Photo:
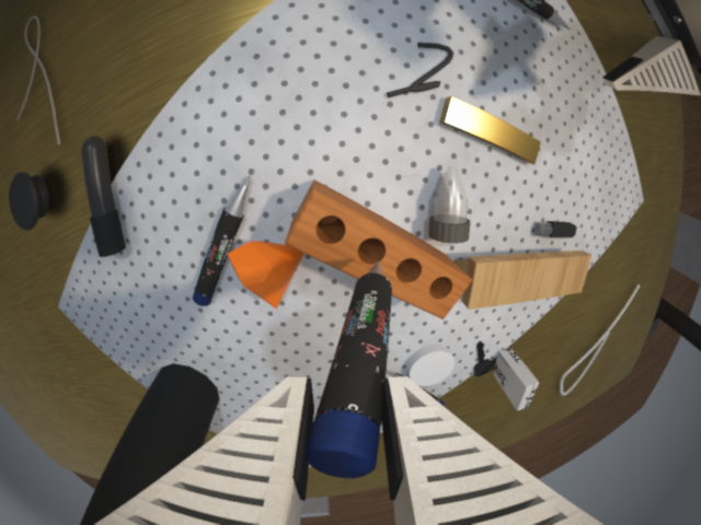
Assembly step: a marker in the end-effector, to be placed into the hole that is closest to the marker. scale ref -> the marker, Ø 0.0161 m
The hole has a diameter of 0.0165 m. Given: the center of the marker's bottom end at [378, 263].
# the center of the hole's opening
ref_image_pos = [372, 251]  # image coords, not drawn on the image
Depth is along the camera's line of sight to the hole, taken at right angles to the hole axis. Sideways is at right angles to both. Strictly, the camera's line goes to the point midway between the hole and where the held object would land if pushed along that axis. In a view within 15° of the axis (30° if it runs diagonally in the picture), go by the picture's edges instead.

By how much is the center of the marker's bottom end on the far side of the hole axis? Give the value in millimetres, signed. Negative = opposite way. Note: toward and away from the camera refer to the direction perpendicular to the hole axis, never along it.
-0.1
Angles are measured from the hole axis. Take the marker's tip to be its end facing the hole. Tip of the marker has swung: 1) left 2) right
2
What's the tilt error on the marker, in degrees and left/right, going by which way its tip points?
14° right
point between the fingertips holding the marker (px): [347, 394]
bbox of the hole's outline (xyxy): [357, 237, 385, 264]
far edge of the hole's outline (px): [377, 262]
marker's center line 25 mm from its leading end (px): [374, 285]
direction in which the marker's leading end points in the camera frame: [0.17, -0.39, 0.90]
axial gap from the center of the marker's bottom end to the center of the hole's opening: 17.9 mm
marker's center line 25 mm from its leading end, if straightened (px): [388, 285]
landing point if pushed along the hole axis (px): [372, 251]
